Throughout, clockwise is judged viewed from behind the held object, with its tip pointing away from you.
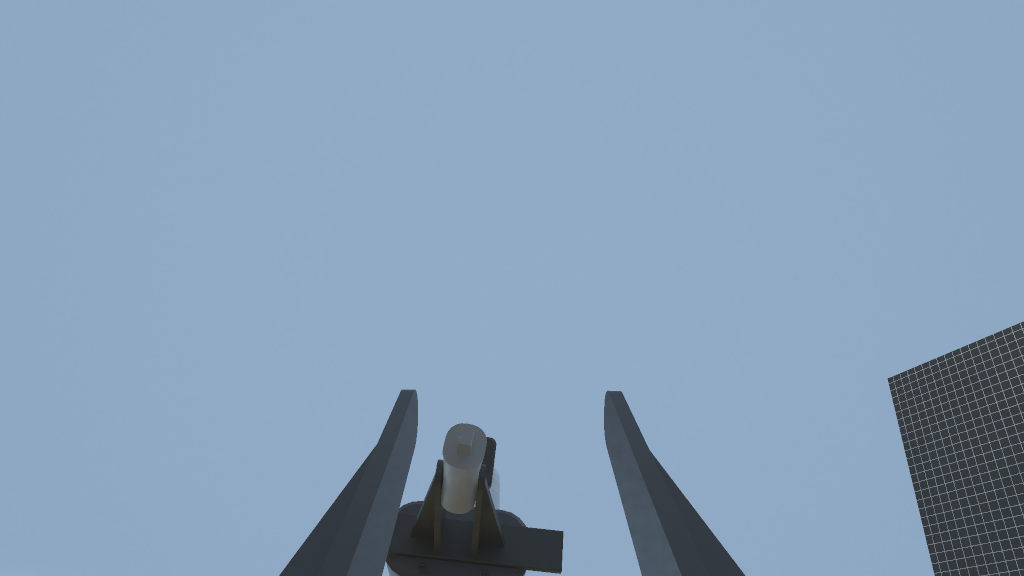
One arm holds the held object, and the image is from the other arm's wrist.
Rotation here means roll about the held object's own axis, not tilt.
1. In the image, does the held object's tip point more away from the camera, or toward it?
toward
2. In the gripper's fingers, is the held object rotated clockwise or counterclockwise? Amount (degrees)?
counterclockwise, 5.4°
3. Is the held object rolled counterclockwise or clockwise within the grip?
counterclockwise
